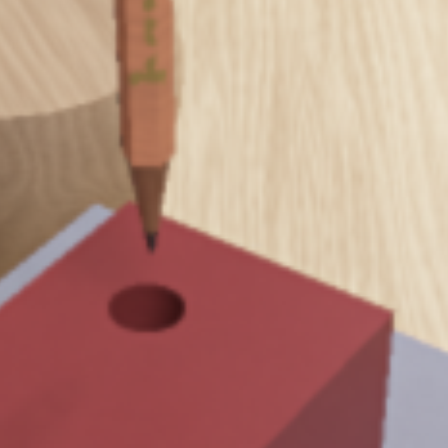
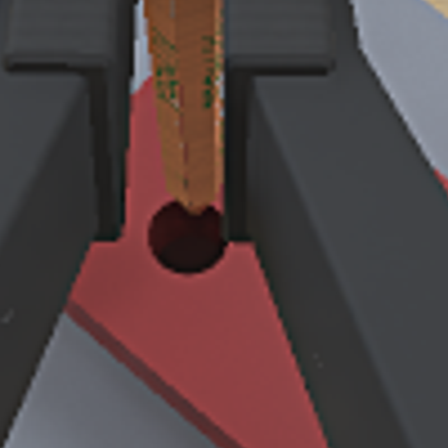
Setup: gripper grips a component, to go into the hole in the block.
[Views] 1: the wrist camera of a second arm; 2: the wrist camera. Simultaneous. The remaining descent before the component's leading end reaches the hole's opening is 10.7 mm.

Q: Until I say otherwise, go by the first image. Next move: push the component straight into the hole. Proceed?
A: Yes. It's lined up and straight, so guide it straight in.
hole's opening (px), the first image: (146, 307)
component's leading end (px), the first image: (151, 252)
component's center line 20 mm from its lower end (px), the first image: (147, 128)
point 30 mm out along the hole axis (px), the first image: (140, 127)
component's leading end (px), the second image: (196, 212)
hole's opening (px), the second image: (188, 235)
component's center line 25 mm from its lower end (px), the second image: (193, 162)
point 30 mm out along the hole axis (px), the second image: (183, 181)
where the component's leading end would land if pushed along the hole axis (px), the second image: (197, 230)
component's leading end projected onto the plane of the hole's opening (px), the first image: (153, 313)
